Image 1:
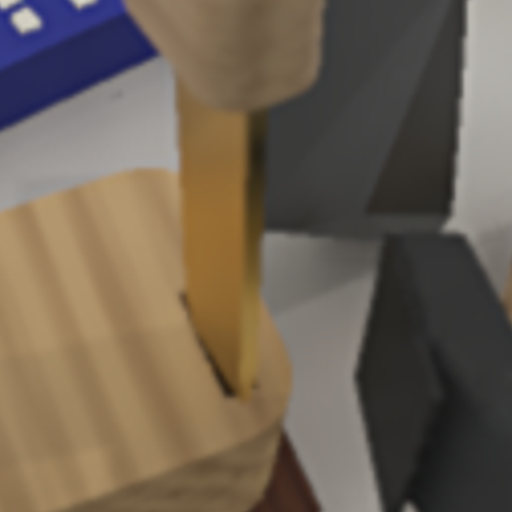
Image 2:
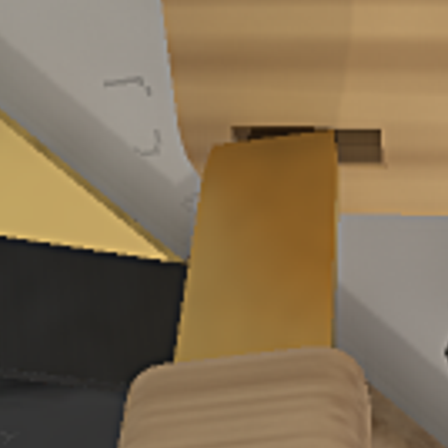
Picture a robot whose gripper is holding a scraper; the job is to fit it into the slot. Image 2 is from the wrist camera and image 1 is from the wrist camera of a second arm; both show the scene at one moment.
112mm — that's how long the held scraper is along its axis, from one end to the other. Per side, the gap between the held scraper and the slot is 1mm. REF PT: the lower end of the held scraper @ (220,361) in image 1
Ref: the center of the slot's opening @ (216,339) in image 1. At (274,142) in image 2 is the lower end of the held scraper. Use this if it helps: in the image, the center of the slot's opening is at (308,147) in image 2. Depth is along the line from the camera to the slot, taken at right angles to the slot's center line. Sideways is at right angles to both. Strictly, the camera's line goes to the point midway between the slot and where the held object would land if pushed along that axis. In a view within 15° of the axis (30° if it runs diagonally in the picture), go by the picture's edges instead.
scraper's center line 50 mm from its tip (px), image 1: (217,59)
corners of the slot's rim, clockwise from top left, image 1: (178,293), (207,283), (257,387), (226,398)
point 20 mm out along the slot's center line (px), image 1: (224,257)
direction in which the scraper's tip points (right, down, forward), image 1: [0.07, 0.58, 0.81]
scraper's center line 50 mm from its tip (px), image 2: (252,389)
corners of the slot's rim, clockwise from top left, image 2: (233,129), (380,130), (382,166), (237,165)
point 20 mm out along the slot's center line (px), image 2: (279,235)
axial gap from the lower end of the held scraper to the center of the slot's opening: 1 mm
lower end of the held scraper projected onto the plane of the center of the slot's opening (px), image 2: (275,138)
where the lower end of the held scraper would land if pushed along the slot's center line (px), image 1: (219,365)
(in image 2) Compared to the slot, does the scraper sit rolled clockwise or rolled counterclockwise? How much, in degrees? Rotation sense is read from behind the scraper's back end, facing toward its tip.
counterclockwise, 5 deg
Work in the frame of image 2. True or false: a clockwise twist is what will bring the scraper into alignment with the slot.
True
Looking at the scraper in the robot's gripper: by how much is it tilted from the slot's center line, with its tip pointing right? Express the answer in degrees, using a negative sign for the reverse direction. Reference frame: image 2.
-6
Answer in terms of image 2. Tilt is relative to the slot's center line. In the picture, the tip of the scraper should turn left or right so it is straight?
right
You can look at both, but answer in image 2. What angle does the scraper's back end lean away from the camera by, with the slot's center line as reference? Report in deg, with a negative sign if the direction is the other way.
-3
